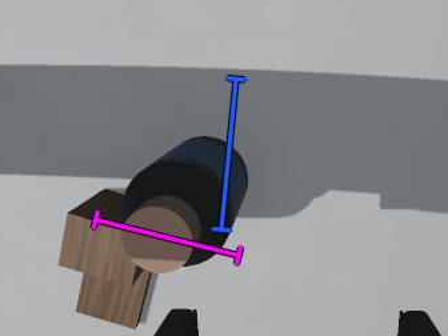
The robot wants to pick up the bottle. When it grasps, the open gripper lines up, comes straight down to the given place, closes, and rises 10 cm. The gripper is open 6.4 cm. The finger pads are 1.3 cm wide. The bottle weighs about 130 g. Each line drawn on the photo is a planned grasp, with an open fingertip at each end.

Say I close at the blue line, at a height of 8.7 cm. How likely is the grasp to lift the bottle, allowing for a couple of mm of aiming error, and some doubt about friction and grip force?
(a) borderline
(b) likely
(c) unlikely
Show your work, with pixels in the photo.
Open fingertips: (221, 229) and (236, 79)
Way in: a finger hits the bottle at (204, 232).
Answer: c
